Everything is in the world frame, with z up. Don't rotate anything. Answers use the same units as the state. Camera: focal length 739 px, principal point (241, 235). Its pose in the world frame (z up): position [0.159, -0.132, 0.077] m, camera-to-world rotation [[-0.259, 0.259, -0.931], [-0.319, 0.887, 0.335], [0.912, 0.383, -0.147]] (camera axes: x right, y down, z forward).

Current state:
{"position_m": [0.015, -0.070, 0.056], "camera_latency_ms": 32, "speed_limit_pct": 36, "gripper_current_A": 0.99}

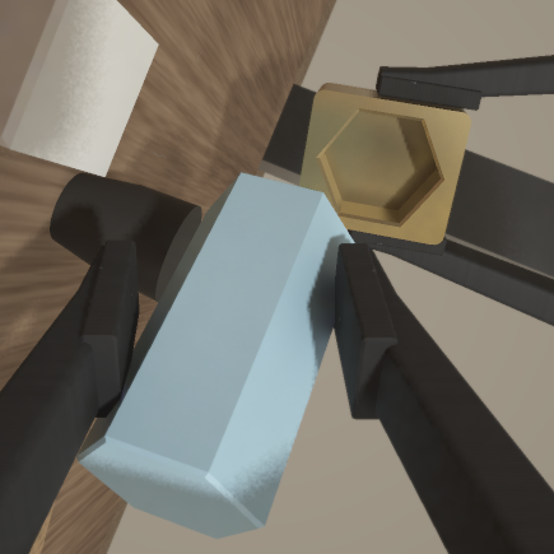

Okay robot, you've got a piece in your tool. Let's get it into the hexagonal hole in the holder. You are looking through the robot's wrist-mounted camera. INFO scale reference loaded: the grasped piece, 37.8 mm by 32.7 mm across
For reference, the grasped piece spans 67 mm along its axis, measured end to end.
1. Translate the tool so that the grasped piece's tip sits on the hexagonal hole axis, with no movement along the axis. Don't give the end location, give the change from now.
[-0.002, -0.008, 0.021]
